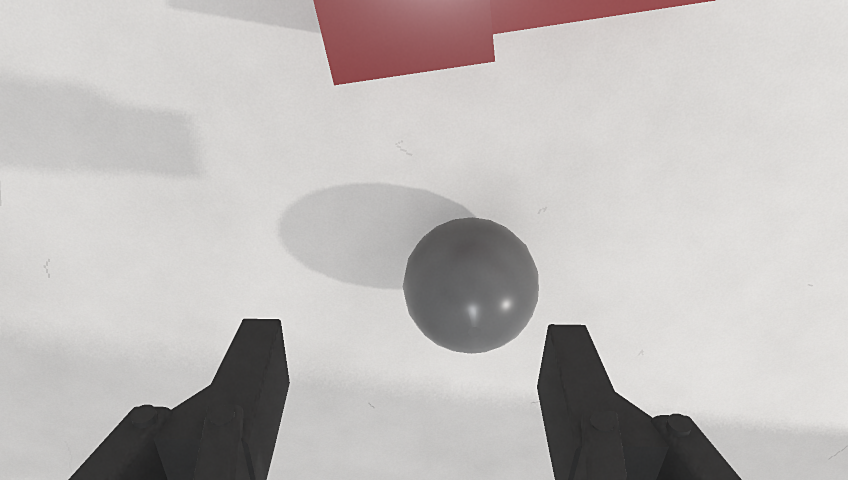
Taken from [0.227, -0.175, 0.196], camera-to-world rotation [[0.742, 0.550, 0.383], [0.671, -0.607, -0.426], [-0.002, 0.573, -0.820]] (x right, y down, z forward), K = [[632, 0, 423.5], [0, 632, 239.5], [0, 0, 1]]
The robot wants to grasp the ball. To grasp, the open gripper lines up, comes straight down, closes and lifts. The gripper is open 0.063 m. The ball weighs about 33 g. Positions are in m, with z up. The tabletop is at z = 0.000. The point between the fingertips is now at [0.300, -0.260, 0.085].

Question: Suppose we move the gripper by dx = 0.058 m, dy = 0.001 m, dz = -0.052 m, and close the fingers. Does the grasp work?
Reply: No.
